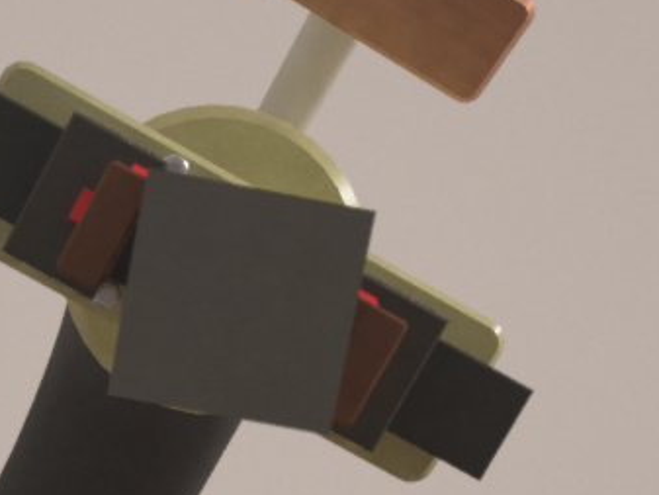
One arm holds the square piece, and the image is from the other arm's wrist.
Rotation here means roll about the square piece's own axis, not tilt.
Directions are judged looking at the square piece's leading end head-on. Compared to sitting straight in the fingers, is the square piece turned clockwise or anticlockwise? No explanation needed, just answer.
anticlockwise
